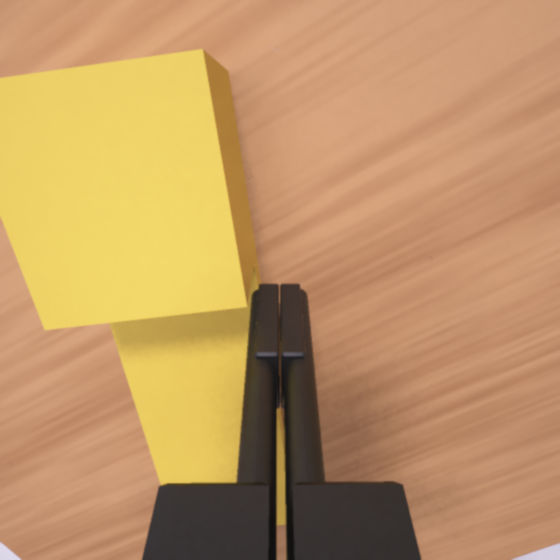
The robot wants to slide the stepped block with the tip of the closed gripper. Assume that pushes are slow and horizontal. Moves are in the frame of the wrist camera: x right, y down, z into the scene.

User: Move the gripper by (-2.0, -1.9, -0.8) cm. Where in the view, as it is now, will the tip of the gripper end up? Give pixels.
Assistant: (202, 240)

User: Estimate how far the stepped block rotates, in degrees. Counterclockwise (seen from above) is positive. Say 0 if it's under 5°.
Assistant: 16

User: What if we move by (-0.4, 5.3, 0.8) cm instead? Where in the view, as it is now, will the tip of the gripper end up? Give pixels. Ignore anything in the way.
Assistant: (267, 486)
